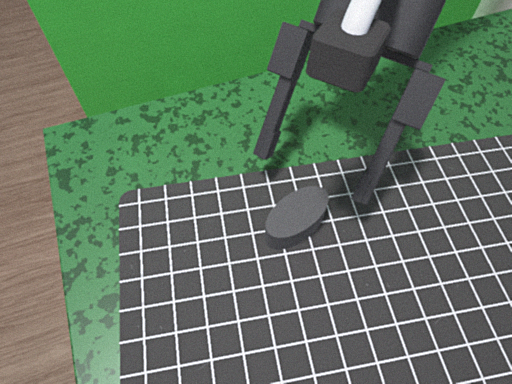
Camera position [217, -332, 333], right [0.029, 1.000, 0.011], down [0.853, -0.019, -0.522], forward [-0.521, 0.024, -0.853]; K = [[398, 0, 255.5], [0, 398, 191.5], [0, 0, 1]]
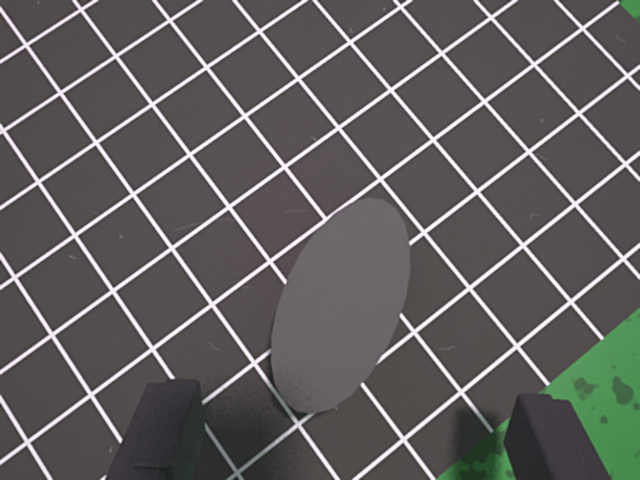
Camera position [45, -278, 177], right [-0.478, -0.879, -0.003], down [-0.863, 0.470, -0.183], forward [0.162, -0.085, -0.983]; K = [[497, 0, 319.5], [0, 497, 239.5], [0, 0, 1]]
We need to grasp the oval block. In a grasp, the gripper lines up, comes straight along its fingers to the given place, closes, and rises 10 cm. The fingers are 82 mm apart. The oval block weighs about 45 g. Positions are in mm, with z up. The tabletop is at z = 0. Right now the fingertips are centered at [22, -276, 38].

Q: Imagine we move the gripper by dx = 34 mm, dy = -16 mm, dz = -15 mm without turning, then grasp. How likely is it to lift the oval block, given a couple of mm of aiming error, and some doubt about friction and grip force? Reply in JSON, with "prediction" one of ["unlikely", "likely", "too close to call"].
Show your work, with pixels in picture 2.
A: Open fingertips: [211, 272] and [475, 282]
Their height above the table: 23 mm
Way in: clear.
The fingers overlap it by 12 mm from their tips.
Width at the pads: 40 mm
Once gripped, the pads press on it about 5° from head-on.
Weight: about 45 g
Center of mass: [340, 303]
The pads can hold that.
Answer: {"prediction": "likely"}
